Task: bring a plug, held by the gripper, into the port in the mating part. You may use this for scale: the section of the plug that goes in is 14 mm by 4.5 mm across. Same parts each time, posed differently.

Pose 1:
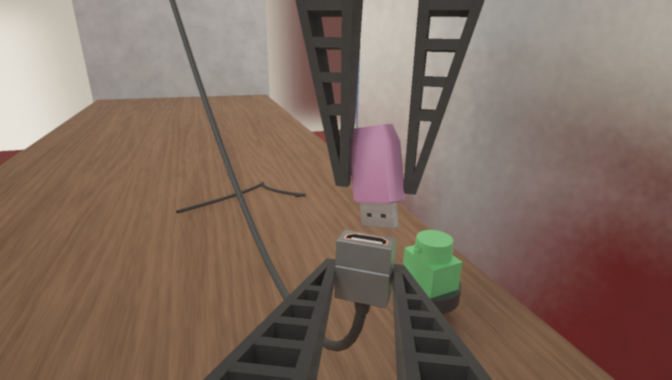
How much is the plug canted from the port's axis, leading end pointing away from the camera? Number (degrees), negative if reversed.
-10
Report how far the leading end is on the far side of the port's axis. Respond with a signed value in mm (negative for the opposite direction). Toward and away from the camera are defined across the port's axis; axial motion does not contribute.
-0.7
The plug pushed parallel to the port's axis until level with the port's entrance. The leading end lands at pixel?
(380,240)
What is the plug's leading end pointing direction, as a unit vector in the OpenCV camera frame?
[0.10, 0.99, 0.11]

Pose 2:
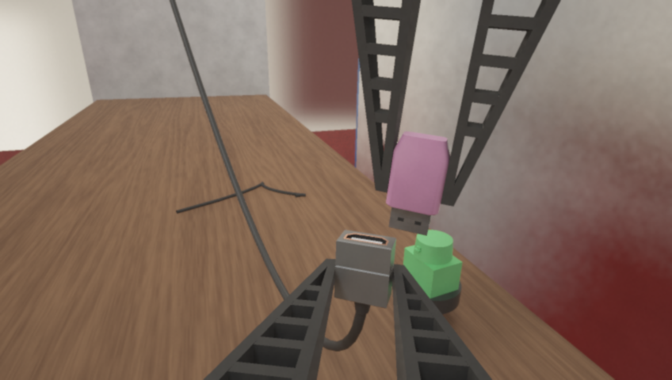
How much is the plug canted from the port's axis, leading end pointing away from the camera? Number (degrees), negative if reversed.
5
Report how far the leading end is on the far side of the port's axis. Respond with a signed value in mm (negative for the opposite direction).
5.4
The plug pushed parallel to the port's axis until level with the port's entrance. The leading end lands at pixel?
(407,236)
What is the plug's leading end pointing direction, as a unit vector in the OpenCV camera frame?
[-0.09, 0.92, 0.38]

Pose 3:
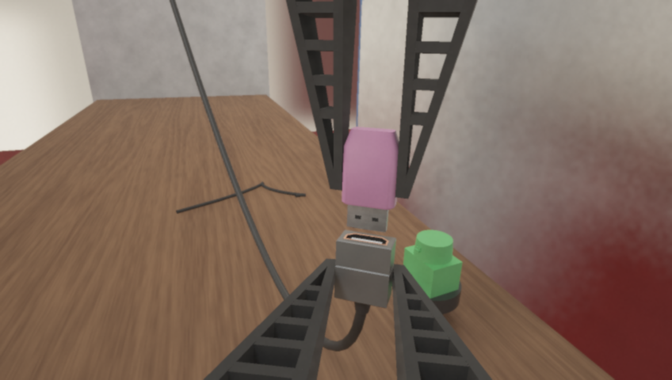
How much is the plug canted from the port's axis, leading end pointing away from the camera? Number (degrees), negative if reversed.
0
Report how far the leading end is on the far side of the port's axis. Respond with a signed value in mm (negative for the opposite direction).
-0.1
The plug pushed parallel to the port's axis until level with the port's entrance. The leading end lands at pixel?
(366,238)
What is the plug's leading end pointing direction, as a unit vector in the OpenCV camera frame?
[-0.03, 0.95, 0.30]

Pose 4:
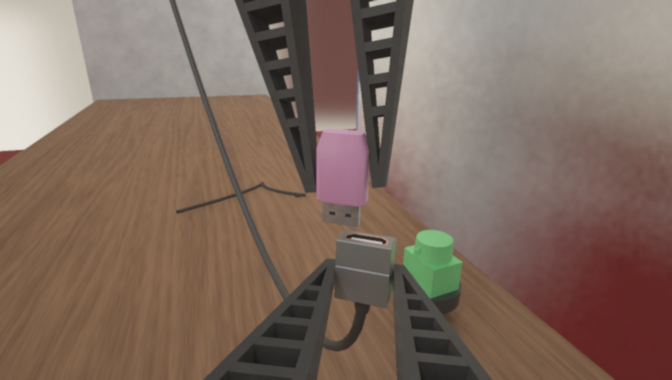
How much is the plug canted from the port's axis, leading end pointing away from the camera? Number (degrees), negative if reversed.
4
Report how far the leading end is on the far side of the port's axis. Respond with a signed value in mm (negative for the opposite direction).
8.7
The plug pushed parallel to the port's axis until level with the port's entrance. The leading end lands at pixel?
(341,227)
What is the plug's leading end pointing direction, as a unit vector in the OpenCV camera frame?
[-0.02, 0.93, 0.36]

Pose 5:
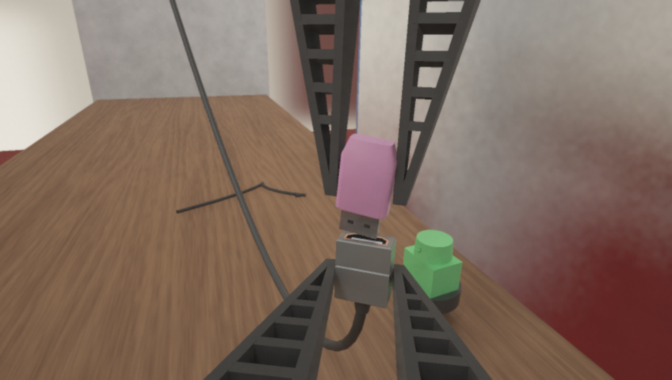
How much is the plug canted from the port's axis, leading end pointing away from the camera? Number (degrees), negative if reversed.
7
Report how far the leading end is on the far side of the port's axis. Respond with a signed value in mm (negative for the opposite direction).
1.9
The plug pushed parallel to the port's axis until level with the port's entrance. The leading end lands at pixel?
(358,235)
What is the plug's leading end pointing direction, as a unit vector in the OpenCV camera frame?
[-0.10, 0.90, 0.42]

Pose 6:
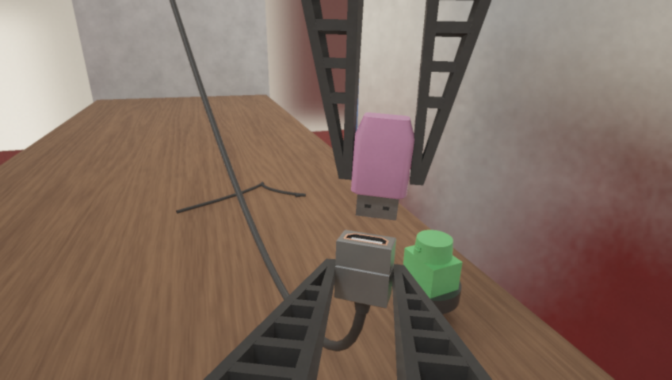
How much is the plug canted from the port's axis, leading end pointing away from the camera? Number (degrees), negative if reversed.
7
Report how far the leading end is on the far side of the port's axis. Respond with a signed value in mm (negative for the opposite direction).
-1.5
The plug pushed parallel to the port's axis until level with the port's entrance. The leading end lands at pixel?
(374,240)
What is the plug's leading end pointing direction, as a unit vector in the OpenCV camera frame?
[-0.05, 0.91, 0.41]
